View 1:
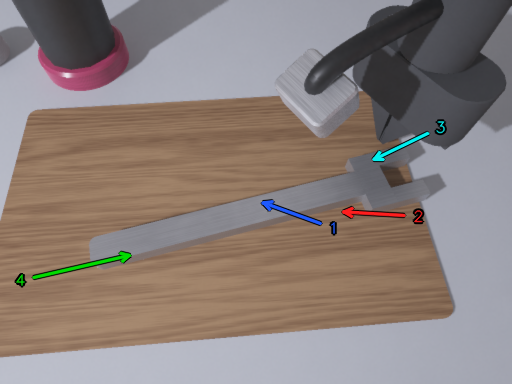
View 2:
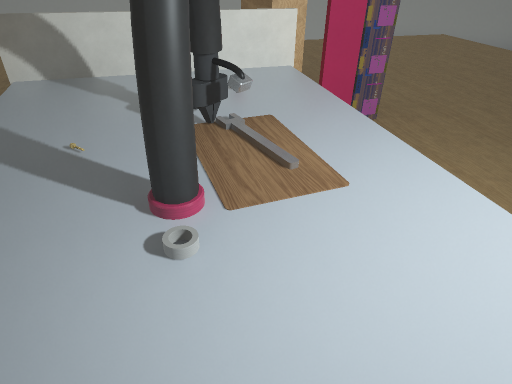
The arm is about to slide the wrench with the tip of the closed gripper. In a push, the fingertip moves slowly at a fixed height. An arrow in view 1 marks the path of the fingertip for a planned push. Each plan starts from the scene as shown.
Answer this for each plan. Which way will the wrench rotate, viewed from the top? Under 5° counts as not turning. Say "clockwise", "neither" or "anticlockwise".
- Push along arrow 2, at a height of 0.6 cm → neither
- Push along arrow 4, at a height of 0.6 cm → neither
